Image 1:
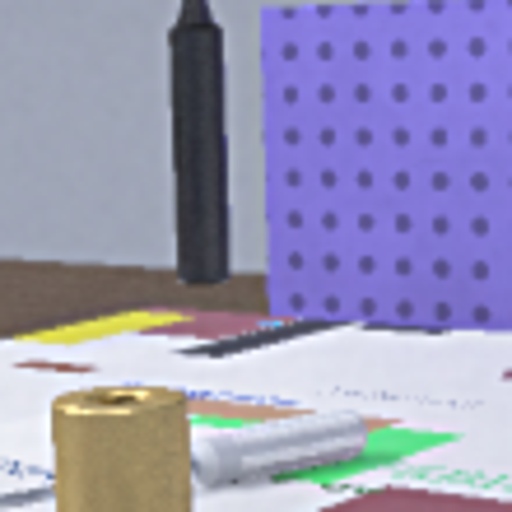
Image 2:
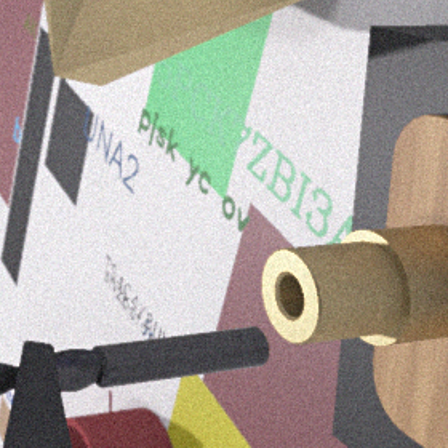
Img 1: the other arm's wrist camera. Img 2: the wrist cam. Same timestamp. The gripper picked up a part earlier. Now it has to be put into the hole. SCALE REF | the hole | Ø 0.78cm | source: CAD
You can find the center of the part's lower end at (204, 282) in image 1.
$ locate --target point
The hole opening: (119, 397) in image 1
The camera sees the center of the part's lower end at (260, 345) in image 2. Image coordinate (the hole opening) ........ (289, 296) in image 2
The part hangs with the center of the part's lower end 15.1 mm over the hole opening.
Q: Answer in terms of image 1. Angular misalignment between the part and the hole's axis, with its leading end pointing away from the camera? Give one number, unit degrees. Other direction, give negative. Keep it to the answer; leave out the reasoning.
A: 0
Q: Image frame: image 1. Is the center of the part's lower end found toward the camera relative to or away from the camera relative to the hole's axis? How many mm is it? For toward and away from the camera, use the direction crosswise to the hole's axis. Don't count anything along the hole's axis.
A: 7 mm toward
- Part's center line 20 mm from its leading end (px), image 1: (198, 117)
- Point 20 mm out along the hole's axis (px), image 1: (112, 239)
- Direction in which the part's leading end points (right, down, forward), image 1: [0.05, 0.99, 0.15]
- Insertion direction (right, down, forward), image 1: [0.05, 0.99, 0.15]
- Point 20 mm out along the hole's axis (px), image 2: (195, 306)
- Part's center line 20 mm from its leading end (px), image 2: (156, 359)
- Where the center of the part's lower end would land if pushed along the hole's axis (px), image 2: (333, 336)
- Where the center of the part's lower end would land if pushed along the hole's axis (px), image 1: (208, 404)
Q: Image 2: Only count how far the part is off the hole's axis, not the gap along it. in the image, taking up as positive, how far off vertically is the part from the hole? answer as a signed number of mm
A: -8 mm
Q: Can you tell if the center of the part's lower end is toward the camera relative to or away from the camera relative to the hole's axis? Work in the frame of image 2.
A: Toward
